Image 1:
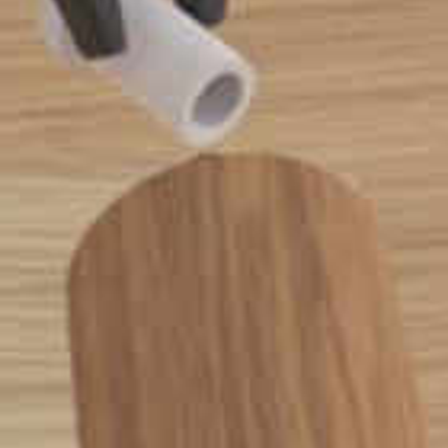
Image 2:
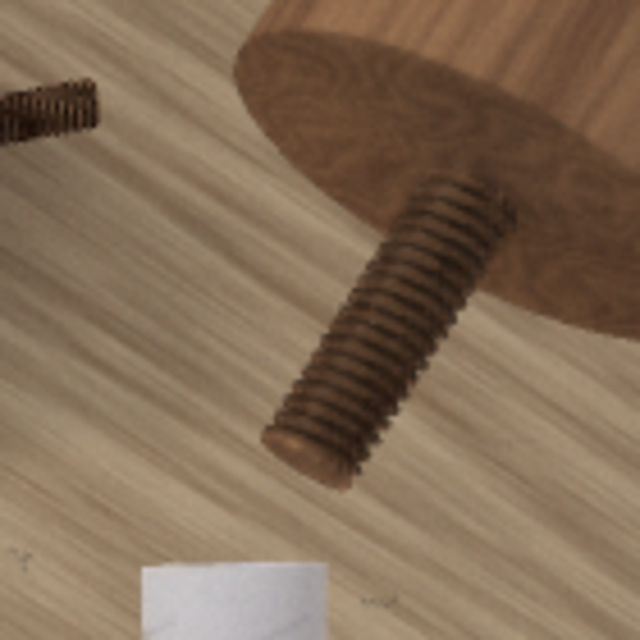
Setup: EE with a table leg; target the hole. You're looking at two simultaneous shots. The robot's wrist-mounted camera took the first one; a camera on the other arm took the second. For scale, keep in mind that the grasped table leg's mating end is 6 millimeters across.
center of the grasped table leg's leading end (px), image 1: x=207, y=175
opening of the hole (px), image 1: x=217, y=103
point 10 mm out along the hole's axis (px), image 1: x=280, y=153
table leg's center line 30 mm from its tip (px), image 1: x=238, y=383
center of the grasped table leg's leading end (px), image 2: x=303, y=465
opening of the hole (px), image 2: x=233, y=565
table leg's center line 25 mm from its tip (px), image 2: x=552, y=69
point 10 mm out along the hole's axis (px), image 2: x=232, y=376
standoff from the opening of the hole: 0.53 cm
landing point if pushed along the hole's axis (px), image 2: x=303, y=561
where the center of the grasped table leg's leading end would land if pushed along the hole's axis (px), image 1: x=175, y=148
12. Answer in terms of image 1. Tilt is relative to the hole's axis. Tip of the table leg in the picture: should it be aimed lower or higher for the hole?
lower
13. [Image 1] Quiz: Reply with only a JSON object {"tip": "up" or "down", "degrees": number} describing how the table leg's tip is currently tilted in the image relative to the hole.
{"tip": "up", "degrees": 23}
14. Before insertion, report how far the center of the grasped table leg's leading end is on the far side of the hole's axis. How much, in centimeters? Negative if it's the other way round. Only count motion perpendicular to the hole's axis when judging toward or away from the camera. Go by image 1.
-0.10
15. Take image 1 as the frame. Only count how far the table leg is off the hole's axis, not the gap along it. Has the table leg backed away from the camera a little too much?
No
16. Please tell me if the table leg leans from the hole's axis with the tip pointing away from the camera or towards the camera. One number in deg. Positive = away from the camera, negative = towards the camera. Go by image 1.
25
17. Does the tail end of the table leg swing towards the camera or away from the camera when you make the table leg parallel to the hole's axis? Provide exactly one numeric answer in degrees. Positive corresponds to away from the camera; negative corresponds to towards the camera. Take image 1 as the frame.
25
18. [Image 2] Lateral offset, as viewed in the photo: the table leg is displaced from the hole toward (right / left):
Right
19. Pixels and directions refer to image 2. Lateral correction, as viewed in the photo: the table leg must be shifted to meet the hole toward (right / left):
Left
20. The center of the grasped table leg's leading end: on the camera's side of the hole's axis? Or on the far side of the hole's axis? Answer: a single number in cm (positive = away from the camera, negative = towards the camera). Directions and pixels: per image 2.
0.48
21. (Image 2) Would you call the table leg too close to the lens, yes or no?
No
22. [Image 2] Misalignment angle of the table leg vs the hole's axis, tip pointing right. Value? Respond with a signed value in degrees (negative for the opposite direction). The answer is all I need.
-32
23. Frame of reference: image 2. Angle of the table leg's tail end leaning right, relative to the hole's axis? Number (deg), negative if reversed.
32
